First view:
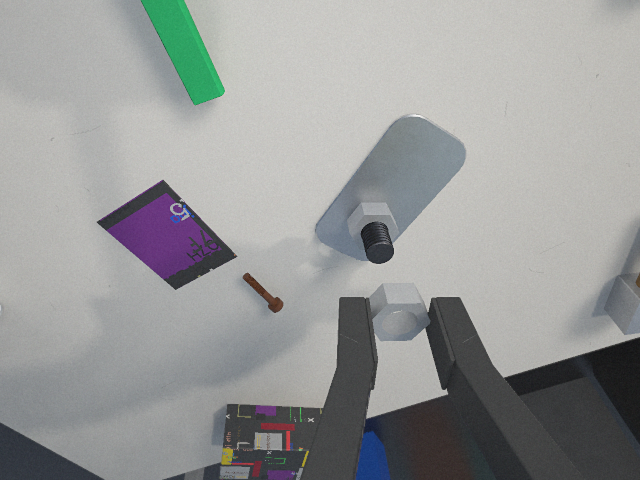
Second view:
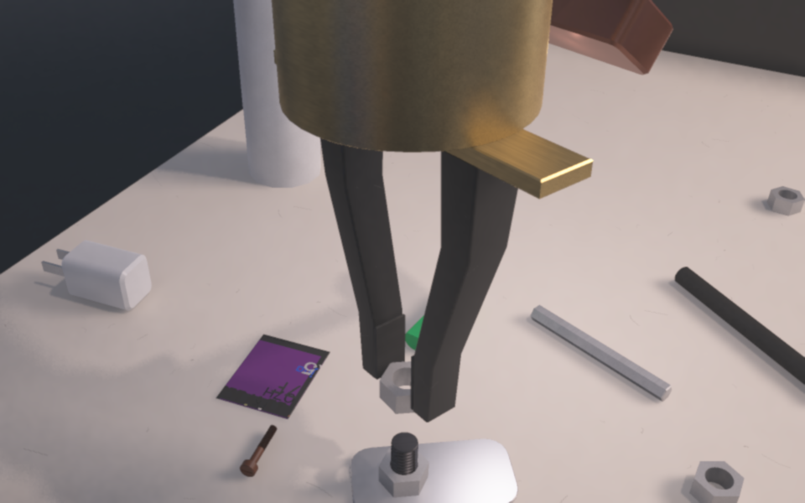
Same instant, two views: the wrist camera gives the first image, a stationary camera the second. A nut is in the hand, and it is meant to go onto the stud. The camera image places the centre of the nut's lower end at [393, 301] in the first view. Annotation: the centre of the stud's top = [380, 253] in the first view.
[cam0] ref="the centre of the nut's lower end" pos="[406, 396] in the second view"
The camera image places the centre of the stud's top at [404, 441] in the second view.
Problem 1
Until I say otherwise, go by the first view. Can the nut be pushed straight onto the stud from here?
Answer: Yes. It's lined up and straight, so push it straight on.
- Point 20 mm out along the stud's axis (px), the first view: [390, 287]
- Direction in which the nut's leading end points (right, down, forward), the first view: [-0.05, -0.62, 0.79]
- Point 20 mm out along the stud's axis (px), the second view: [406, 408]
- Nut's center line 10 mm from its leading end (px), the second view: [407, 378]
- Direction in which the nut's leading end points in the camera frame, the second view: [-0.02, 0.81, 0.58]
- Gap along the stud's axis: 27.3 mm
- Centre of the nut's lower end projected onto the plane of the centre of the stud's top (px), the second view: [404, 441]
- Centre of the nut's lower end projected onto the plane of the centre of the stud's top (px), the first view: [380, 253]
